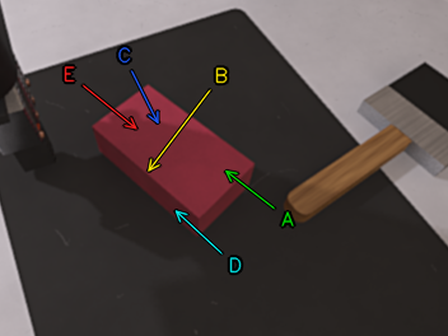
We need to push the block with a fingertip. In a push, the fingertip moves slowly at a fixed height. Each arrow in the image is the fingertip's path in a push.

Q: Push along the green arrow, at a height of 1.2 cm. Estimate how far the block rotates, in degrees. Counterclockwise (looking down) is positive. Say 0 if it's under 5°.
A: 7

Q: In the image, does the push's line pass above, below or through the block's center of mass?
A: Above it

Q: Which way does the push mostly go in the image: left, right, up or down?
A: left

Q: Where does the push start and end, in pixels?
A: From (274, 208) to (226, 171)
